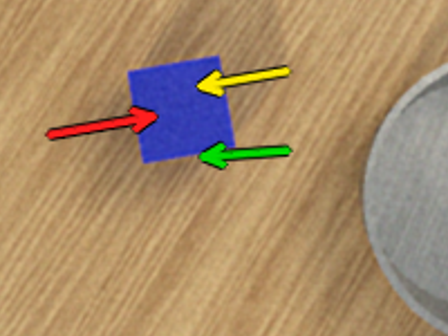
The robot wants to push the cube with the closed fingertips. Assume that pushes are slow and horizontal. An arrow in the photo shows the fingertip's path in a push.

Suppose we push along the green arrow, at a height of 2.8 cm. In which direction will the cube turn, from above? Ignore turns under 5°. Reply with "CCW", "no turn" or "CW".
CW
